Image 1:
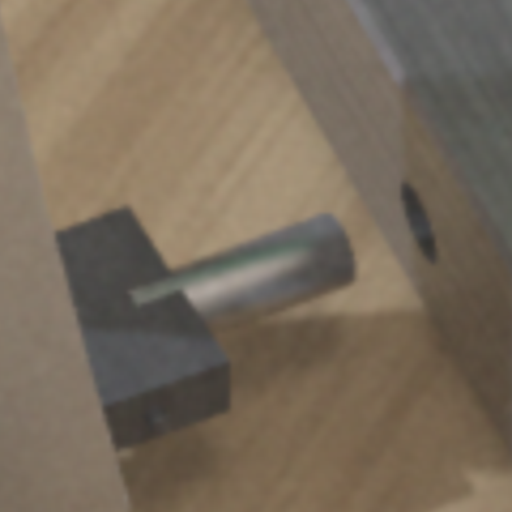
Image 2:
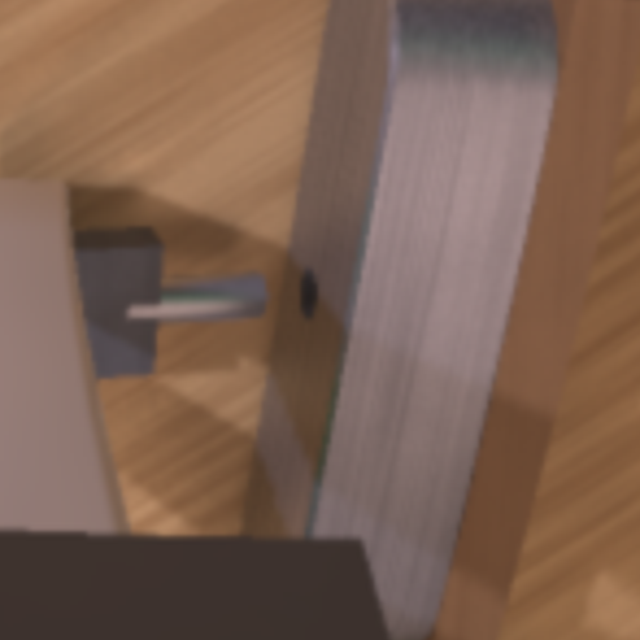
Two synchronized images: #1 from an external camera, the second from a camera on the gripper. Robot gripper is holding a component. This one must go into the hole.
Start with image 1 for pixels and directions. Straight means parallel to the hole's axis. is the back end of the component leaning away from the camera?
no
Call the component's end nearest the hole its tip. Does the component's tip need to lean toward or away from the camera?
It needs to lean toward the camera.
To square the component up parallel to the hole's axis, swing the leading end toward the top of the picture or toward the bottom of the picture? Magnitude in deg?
0°
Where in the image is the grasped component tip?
[340, 248]
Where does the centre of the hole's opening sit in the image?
[418, 222]
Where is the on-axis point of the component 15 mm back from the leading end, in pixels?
[114, 330]
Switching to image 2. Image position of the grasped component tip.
[259, 294]
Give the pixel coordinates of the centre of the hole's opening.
[308, 293]
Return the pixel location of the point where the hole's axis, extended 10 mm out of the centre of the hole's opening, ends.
[210, 292]
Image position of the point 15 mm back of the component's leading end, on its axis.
[109, 303]
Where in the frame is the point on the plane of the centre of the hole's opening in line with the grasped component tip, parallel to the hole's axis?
[309, 294]
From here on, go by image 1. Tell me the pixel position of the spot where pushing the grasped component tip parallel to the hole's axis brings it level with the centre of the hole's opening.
[418, 219]
